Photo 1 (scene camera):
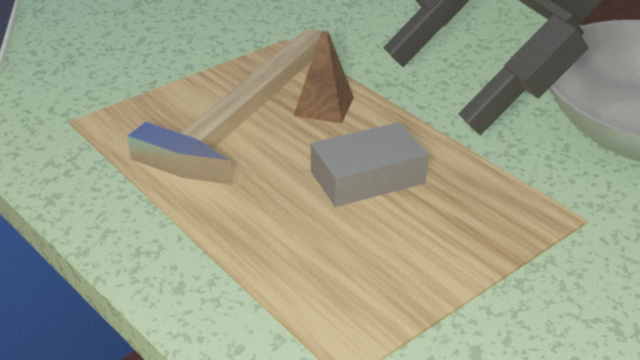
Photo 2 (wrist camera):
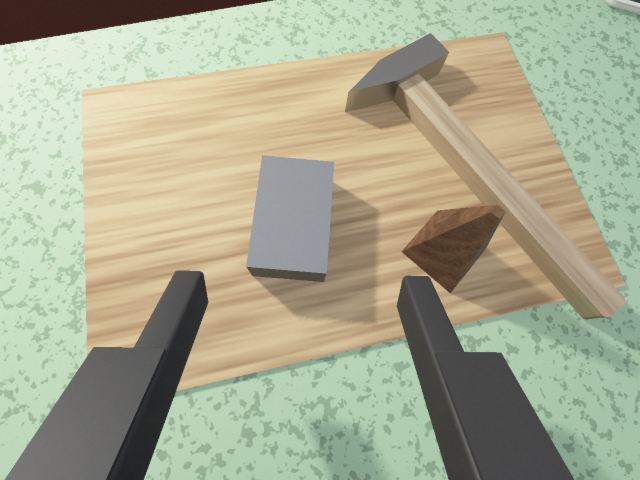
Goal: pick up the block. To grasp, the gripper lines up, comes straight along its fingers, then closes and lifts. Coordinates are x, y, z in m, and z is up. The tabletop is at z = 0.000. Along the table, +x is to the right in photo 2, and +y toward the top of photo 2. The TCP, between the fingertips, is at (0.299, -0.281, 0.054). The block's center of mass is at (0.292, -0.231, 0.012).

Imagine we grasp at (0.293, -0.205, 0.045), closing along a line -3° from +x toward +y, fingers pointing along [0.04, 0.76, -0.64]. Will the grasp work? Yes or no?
No
